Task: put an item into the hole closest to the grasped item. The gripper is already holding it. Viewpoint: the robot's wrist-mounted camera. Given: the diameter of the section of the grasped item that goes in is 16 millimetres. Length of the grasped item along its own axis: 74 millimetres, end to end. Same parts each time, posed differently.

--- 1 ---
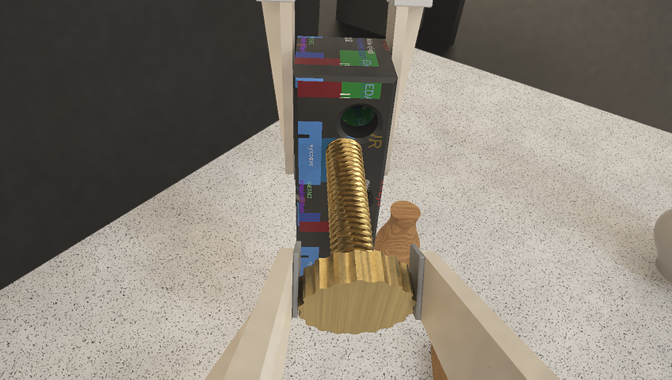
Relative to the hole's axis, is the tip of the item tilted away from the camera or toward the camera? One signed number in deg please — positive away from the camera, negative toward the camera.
-10
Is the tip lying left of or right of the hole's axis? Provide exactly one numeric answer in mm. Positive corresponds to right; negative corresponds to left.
-8.2
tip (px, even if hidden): (343, 150)
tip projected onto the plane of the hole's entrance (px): (342, 137)

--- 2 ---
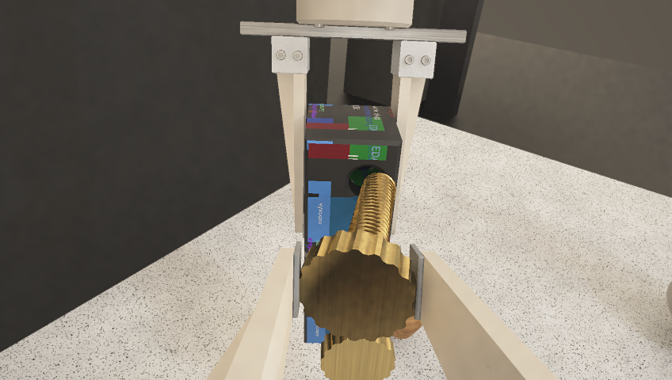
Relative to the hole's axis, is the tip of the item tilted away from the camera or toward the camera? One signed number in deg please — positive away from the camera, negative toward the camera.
3
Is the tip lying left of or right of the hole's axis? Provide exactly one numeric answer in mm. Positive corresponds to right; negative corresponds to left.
5.4
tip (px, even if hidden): (379, 186)
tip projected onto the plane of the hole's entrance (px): (378, 185)
